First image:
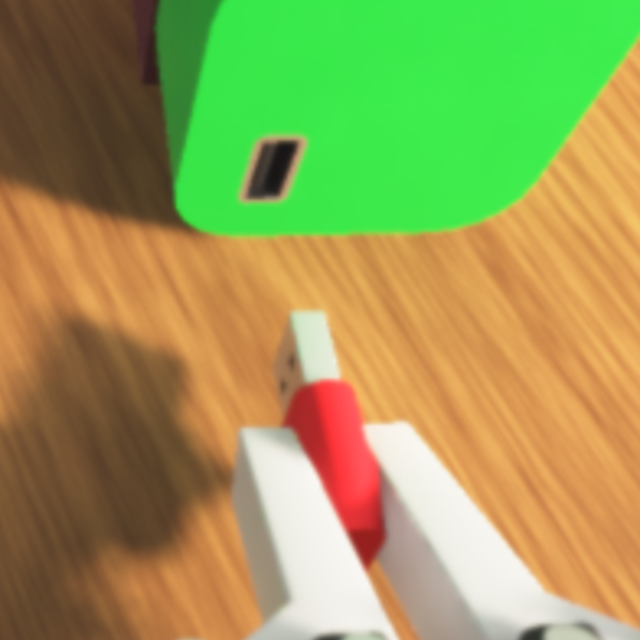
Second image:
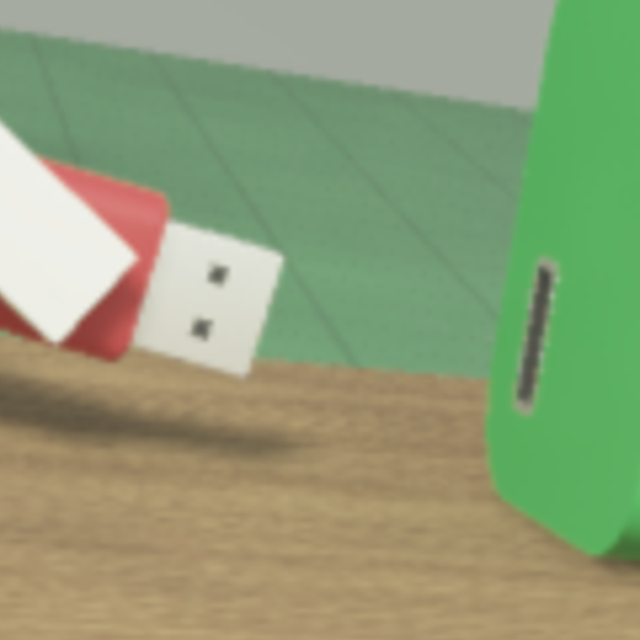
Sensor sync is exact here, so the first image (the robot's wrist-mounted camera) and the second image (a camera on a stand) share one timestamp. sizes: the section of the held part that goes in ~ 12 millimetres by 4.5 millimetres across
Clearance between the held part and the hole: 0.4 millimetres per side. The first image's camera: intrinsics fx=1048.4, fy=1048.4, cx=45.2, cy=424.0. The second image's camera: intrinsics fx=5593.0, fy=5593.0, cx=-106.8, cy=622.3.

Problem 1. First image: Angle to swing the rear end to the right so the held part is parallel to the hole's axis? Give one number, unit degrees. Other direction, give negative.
-2.4
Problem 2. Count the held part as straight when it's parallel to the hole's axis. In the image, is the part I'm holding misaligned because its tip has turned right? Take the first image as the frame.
No
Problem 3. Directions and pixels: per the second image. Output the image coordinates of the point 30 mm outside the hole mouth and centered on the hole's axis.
[229, 294]
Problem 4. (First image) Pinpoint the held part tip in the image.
[296, 339]
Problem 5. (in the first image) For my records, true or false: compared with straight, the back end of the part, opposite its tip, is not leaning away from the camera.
True
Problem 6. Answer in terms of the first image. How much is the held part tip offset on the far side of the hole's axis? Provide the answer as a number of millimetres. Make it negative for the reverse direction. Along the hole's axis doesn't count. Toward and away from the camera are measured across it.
1.5
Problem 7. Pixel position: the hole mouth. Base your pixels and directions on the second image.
[535, 336]
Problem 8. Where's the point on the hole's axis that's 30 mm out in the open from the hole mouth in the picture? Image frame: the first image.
[303, 355]
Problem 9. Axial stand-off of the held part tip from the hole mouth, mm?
26.7 mm
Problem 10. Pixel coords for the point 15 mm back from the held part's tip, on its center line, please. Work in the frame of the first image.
[317, 433]
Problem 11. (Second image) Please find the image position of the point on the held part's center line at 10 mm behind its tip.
[161, 286]
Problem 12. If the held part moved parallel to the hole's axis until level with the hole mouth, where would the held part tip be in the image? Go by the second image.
[532, 352]
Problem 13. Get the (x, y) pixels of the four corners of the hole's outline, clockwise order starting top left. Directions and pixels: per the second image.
[539, 266], [554, 273], [531, 406], [516, 397]
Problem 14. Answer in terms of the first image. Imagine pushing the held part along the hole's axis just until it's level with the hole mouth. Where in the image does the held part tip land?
[269, 177]
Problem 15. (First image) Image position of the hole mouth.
[271, 170]
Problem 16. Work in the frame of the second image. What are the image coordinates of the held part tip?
[261, 315]
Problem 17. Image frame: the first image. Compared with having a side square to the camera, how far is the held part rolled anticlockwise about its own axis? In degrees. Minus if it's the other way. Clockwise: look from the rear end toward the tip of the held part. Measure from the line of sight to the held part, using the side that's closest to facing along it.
-19.5
